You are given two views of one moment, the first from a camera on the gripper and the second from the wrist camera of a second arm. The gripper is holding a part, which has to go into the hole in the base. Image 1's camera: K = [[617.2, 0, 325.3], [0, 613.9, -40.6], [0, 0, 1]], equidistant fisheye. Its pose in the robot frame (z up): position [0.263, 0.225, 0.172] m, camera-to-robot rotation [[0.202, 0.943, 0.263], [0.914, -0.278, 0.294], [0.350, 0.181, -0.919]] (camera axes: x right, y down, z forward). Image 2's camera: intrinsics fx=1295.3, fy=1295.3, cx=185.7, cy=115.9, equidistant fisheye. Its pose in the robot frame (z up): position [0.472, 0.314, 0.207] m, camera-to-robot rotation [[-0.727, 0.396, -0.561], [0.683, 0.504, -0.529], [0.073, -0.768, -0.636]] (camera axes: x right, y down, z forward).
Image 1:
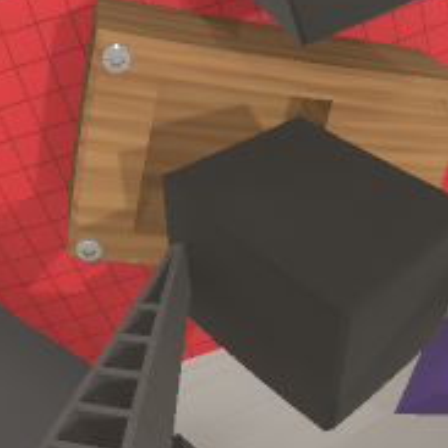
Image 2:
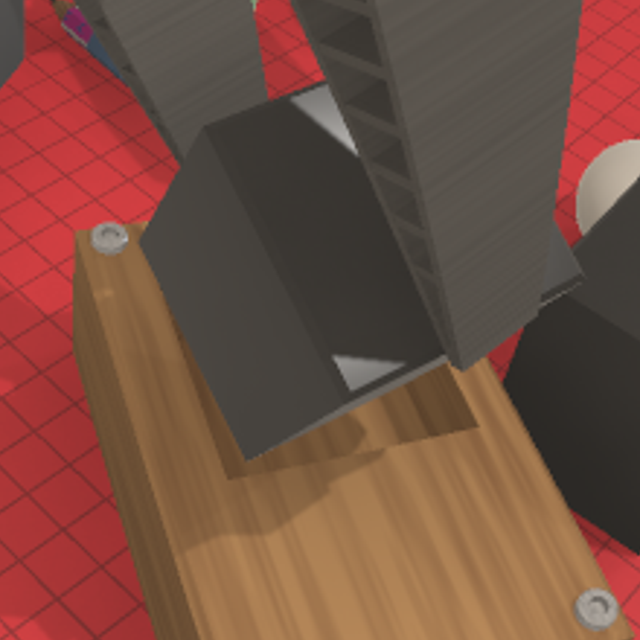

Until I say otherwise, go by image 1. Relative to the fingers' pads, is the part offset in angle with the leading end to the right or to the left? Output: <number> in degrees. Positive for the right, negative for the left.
-46

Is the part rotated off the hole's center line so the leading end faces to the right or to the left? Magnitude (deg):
24° left

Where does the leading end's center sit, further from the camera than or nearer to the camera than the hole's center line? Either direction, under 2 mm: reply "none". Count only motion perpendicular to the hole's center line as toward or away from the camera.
Further

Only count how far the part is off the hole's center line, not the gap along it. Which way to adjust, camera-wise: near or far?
Near.

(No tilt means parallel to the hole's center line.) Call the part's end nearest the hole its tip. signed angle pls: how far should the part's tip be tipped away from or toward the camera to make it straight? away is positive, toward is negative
+14°

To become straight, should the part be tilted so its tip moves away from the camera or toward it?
It should be tilted so its tip moves away from the camera.

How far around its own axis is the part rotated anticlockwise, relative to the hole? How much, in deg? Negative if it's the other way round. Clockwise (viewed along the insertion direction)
+15

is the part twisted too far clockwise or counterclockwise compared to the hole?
counterclockwise

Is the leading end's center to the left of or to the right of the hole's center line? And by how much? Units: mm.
3.6 mm left
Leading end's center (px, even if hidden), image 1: (233, 209)
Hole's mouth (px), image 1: (231, 169)
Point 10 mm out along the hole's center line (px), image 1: (240, 189)
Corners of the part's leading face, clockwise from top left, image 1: (163, 175), (292, 119), (287, 233), (175, 295)
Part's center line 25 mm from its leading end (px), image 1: (308, 262)
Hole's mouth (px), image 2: (313, 352)
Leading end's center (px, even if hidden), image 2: (294, 305)
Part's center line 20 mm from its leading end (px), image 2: (331, 271)
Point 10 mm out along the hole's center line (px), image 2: (322, 314)
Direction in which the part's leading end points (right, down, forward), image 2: [-0.20, 0.39, 0.90]
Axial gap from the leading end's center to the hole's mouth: 12.0 mm
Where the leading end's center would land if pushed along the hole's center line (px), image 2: (285, 351)
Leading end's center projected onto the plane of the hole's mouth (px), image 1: (223, 184)
